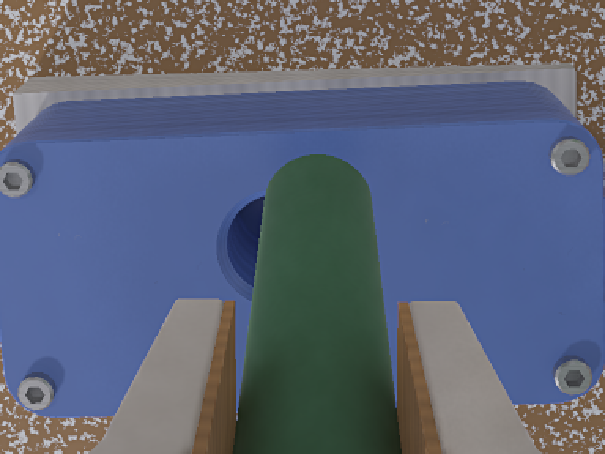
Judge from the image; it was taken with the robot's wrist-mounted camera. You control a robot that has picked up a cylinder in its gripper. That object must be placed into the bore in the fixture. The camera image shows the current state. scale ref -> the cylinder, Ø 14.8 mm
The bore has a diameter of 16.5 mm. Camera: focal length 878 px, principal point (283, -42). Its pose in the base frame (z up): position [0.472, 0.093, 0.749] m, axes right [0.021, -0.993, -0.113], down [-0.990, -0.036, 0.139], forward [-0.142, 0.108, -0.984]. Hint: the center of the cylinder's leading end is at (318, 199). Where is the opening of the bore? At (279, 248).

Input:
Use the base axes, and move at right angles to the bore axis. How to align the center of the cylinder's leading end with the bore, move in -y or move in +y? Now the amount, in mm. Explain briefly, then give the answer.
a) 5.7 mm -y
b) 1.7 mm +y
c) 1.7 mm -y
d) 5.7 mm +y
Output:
Move right ≈ -5.4 mm, along [-0.02, -1.00, -0.08]
Move away from the camera ≈ 13.3 mm, along [-1.00, 0.02, 0.01]
y: -5.4 × -1.0 + 13.3 × 0.02 = 5.7 mm
So: d
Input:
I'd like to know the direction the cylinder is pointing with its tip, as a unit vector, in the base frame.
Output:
[0.08, 0.07, -0.99]
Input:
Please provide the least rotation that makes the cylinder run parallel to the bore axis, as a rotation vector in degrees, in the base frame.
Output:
[0, 5, 0]
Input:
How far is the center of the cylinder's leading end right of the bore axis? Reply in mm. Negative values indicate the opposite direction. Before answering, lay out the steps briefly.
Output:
Tip at (318, 199), bore at (279, 248)
Gap along the axis ≈ 11.7 mm
Pushed straight in, it lands at (318, 168)
Its miss has a component of 35.0 px right
Scale that way ≈ 6.53 px/mm
Offset = 35.0 / 6.53 = 5.4 mm
So: 5.4
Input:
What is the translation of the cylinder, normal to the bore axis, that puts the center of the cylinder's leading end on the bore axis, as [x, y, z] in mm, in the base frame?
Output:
[-13.2, 5.6, 0.5]
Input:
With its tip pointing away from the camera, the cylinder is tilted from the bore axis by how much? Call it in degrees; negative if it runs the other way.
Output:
-5
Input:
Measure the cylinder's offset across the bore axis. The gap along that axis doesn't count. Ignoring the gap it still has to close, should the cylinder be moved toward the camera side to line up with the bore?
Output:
No
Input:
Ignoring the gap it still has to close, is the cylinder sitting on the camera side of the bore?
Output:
Yes
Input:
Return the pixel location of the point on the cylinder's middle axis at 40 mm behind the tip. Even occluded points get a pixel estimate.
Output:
(317, 406)
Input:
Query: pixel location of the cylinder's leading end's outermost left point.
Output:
(273, 197)
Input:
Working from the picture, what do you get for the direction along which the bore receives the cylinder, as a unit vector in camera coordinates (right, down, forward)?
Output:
[0.04, -0.14, 0.99]
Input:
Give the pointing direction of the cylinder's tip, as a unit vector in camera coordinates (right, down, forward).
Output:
[0.04, -0.22, 0.97]
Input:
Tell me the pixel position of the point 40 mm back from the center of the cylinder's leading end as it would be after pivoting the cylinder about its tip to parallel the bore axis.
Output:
(319, 373)
